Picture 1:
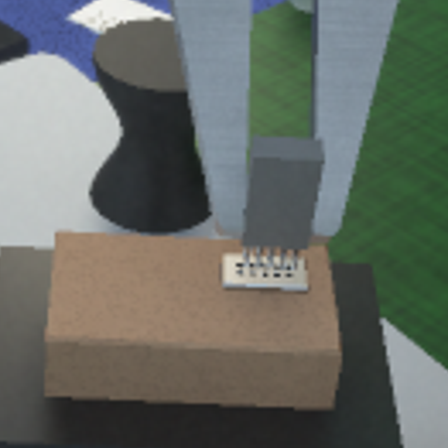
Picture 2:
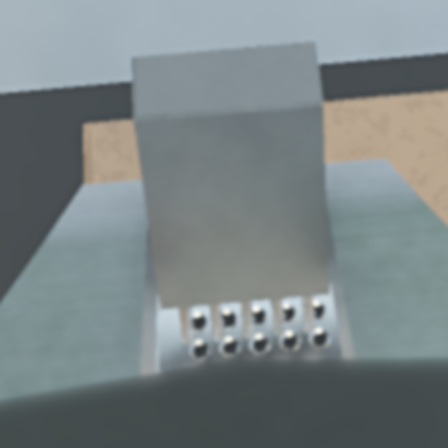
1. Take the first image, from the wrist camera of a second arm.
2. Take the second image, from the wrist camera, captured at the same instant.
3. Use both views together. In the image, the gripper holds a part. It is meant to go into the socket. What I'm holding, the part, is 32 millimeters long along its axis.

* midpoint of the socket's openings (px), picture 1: (264, 270)
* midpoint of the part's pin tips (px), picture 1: (269, 263)
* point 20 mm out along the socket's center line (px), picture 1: (275, 192)
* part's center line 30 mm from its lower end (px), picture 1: (287, 155)
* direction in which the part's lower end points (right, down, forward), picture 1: [-0.05, 0.66, 0.75]
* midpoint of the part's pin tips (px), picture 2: (247, 320)
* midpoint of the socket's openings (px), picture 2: (258, 330)
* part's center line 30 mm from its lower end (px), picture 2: (227, 97)
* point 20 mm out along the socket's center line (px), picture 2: (247, 220)
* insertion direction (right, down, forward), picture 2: [0.02, 0.61, 0.79]
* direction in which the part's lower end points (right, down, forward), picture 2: [0.03, 0.71, 0.70]
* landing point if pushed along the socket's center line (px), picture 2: (248, 330)
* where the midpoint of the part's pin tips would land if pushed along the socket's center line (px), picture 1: (268, 270)
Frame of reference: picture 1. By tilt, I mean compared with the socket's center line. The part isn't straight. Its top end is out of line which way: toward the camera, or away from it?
toward
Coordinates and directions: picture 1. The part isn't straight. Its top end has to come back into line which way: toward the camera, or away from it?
away
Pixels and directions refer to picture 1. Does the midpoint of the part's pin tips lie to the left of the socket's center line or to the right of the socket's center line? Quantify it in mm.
right, 1 mm
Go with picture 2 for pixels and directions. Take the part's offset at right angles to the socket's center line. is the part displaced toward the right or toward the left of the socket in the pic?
toward the left
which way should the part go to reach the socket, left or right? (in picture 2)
right
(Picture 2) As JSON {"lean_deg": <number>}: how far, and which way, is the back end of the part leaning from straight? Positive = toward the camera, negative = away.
{"lean_deg": -8}
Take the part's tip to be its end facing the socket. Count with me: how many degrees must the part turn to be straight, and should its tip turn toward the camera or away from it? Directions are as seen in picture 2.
8 degrees, away from the camera.
